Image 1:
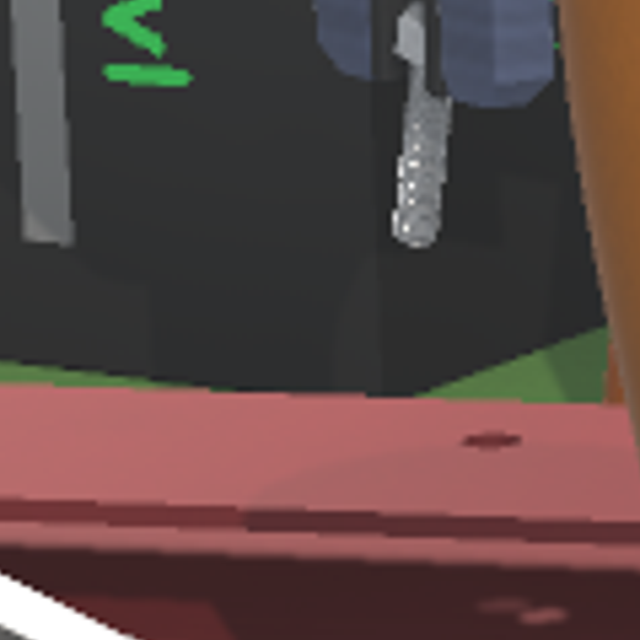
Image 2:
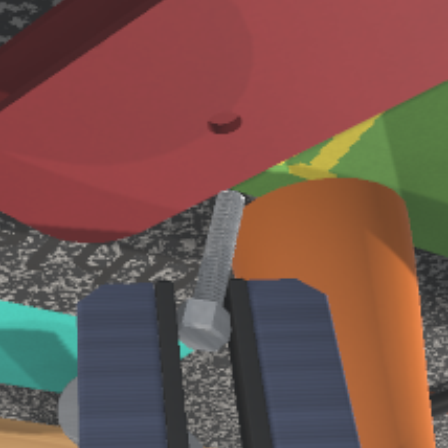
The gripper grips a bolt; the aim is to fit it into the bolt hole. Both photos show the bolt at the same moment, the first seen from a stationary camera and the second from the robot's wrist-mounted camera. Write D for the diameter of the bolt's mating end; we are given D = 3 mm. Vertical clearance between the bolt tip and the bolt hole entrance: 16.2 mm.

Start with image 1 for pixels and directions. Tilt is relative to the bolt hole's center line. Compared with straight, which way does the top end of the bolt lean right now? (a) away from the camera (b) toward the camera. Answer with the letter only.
b
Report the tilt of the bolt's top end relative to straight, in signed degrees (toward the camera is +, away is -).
+16°
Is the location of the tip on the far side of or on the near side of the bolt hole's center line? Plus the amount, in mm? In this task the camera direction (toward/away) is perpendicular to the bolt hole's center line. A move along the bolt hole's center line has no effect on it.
near side, 5.7 mm
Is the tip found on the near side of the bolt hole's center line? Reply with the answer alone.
yes
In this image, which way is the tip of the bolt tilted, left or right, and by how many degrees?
Left, 7 degrees
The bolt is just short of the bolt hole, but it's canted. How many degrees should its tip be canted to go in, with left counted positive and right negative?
-7°
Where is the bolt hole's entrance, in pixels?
(491, 440)
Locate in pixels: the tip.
(415, 236)
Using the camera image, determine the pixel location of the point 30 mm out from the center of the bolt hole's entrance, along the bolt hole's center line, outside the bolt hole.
(478, 23)
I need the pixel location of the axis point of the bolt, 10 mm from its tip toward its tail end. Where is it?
(428, 106)
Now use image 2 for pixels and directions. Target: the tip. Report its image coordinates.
(231, 198)
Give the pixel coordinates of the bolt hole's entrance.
(224, 123)
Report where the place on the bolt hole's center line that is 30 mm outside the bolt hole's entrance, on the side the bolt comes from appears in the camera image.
(260, 349)
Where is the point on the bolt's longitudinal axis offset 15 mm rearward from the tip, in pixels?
(203, 321)
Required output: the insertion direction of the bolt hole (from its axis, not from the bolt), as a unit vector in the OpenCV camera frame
[-0.03, -0.81, 0.59]
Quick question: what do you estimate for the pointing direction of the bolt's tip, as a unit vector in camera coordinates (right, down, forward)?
[0.27, -0.75, 0.60]
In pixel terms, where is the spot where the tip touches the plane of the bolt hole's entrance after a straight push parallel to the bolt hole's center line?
(213, 84)
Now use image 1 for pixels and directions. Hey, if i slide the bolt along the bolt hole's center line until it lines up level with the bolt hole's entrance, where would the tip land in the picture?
(423, 461)
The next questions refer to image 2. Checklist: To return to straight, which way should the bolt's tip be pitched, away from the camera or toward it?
The tip should be pitched 6° toward the camera.
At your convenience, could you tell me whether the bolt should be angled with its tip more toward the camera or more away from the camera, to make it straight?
Toward
